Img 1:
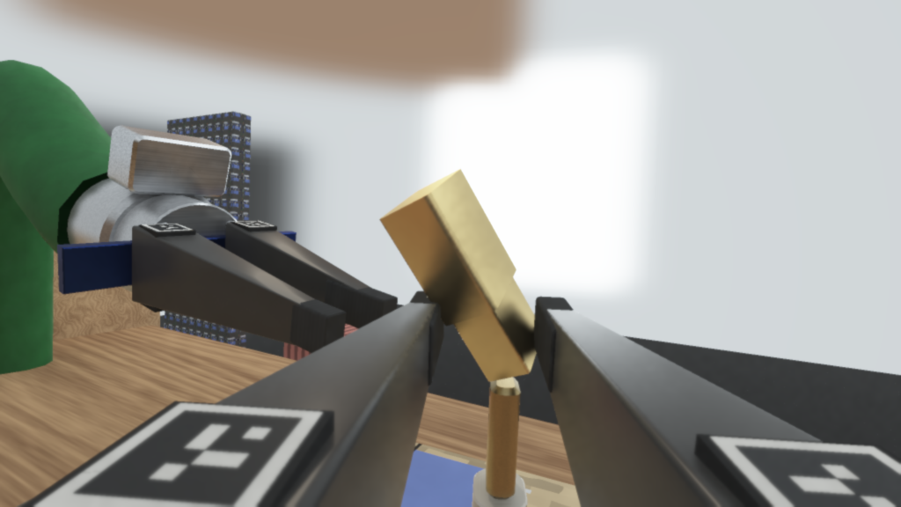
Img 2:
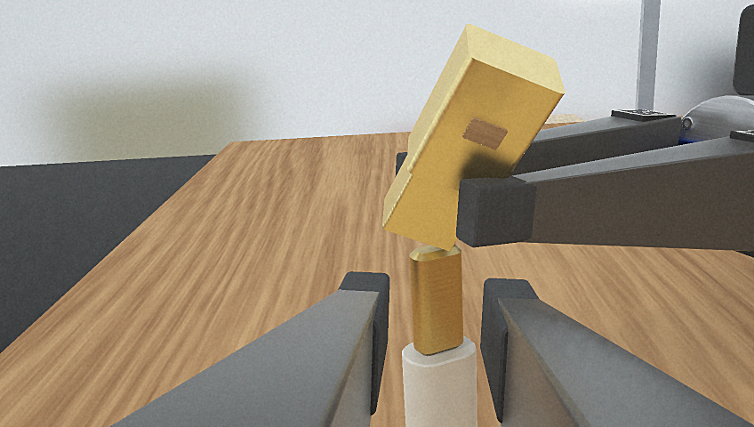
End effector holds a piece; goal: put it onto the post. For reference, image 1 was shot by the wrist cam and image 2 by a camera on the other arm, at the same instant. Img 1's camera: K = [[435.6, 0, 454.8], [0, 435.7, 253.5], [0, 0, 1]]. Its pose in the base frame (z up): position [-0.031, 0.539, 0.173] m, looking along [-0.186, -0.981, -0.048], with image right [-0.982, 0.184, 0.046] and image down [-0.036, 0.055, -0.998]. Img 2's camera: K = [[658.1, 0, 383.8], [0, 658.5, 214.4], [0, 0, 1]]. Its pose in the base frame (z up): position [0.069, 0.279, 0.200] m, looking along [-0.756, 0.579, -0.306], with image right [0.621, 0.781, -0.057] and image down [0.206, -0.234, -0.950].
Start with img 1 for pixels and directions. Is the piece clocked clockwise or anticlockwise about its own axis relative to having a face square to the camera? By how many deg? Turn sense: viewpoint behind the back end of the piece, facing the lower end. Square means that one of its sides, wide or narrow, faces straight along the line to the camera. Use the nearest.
31° clockwise

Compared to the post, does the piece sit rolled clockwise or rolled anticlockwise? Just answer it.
Clockwise

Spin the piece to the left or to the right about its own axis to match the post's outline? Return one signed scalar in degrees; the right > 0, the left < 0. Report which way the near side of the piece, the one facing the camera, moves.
24

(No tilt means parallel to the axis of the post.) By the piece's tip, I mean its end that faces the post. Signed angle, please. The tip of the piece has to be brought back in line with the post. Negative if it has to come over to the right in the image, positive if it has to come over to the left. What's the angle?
30°

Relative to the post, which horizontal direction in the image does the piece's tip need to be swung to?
Left

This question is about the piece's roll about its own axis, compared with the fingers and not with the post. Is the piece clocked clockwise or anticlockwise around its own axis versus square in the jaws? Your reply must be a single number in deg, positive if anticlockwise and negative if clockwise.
-20

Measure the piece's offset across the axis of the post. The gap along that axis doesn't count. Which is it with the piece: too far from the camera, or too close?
Too far from the camera, 4.4 mm.

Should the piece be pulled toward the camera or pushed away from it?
pulled

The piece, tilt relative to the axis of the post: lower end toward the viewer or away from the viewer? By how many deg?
18° away

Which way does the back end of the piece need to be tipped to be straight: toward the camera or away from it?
The back end needs to be tipped away from the camera.
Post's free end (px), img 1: x=505, y=380
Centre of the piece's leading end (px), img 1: x=517, y=355
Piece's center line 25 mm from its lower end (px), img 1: x=480, y=293
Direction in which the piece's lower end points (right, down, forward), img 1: [0.49, 0.84, 0.23]
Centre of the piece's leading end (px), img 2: x=416, y=224
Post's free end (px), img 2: x=435, y=247
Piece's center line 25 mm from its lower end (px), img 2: x=452, y=164
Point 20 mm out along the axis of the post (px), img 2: x=433, y=185
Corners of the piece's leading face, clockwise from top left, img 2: x=384, y=197, x=449, y=219, x=450, y=252, x=381, y=229
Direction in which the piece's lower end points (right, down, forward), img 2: [-0.37, 0.69, 0.62]
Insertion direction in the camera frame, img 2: [0.06, 0.95, 0.31]
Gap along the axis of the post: 7.2 mm
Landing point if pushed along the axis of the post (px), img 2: x=417, y=246
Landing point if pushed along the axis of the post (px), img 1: x=515, y=377

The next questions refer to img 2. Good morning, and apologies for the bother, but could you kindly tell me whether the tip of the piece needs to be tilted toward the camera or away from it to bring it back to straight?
Toward

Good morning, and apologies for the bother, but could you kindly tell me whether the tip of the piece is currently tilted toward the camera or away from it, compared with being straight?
Away

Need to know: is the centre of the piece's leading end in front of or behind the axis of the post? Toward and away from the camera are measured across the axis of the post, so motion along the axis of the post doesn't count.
Behind

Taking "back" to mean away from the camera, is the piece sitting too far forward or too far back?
too far back
